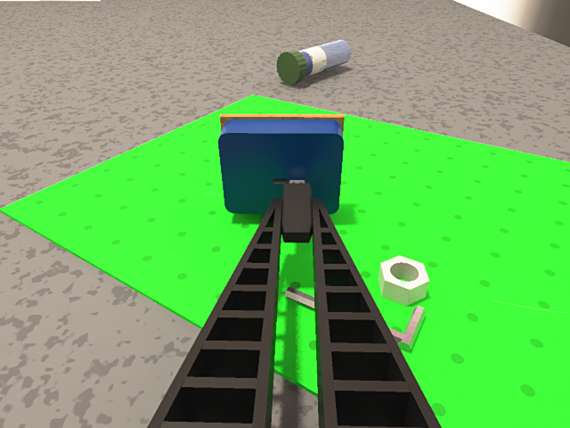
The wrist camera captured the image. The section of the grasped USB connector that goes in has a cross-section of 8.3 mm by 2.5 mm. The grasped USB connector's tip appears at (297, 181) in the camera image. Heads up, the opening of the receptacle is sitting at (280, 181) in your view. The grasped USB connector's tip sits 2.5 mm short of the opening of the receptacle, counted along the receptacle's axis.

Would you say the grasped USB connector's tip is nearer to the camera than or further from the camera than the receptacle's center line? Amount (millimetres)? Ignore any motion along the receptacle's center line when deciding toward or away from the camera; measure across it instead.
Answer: Nearer, 1 mm
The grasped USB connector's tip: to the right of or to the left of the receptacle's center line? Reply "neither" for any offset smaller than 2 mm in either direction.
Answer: Right
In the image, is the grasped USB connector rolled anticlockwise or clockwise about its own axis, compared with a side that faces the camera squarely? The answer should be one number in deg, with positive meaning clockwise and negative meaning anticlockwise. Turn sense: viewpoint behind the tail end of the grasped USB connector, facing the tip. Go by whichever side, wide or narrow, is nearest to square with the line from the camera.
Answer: 0
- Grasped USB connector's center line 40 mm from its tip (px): (296, 227)
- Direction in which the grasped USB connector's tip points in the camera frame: [0.03, -0.56, 0.83]
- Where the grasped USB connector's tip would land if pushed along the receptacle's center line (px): (297, 179)
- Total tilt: 0 degrees
